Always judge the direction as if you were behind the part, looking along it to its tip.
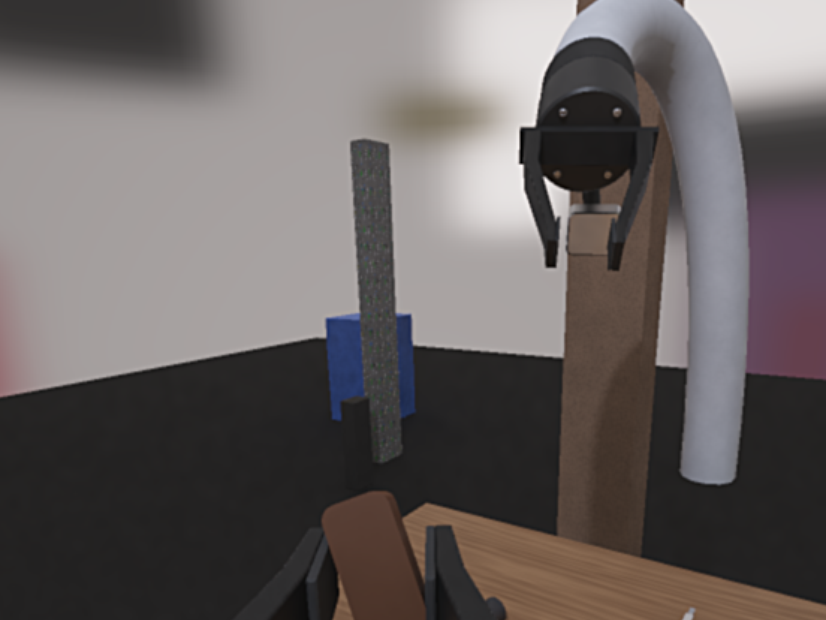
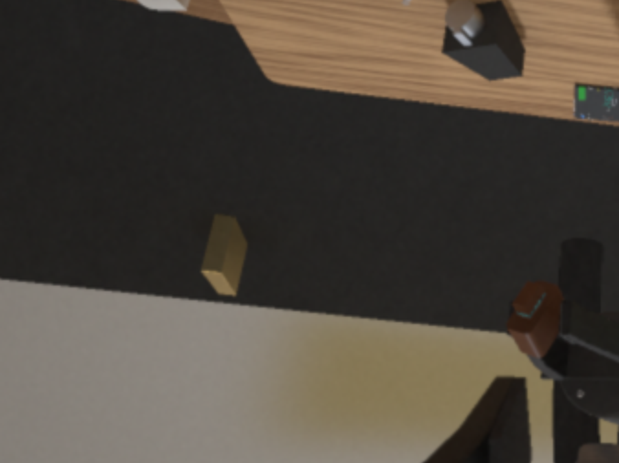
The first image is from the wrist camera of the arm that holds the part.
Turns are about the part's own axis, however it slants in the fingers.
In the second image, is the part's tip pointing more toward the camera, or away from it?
Toward
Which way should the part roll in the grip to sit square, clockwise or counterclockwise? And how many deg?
Clockwise, 19 degrees
